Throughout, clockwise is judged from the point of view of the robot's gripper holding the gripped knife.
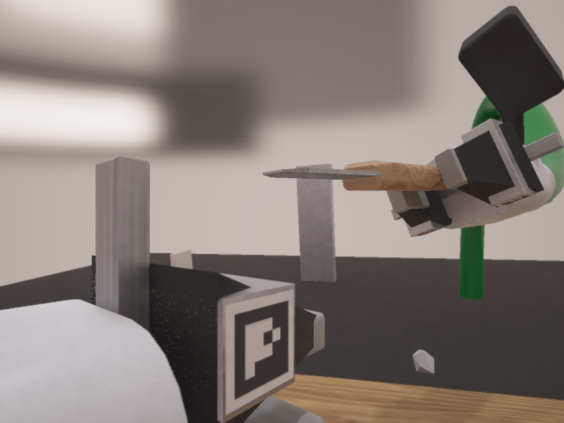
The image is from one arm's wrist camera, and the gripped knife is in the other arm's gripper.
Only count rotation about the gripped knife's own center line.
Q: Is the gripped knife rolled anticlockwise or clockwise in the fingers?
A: Anticlockwise

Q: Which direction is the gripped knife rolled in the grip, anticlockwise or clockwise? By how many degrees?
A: 22° anticlockwise
